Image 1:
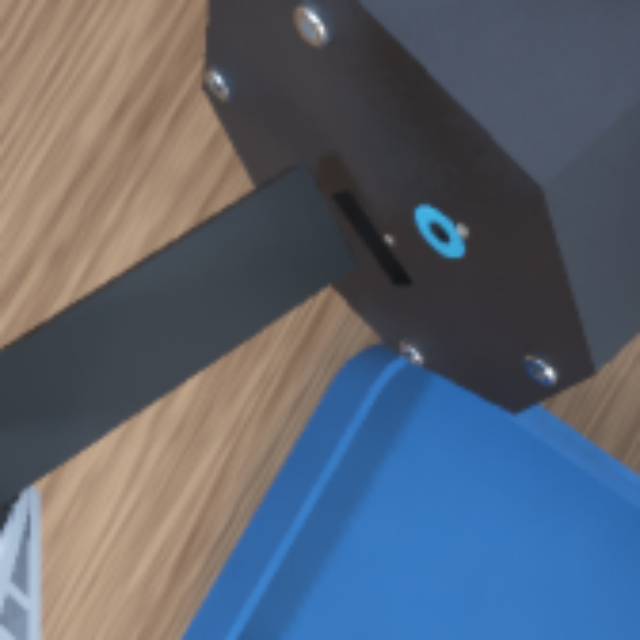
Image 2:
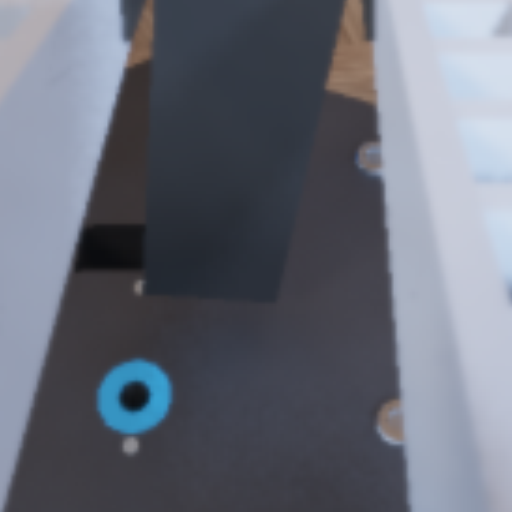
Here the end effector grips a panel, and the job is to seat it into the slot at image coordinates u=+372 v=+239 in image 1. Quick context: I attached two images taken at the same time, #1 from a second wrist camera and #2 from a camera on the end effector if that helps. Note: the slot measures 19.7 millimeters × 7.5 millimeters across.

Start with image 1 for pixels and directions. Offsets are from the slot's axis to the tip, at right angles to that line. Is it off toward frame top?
Yes
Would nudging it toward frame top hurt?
Yes
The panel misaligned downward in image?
No
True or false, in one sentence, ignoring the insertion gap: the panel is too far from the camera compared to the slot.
False, it is not too far from the camera.
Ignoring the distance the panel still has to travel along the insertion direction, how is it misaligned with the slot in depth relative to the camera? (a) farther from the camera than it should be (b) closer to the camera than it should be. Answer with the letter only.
b
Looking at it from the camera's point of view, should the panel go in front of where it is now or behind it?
behind
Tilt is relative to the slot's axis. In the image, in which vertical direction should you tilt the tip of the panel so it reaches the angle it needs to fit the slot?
Up
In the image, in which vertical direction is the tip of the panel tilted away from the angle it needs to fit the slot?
Down
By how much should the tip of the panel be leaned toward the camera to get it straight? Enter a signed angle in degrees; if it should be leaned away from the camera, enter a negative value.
2°
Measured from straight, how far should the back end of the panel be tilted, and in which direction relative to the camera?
2°, away from the camera
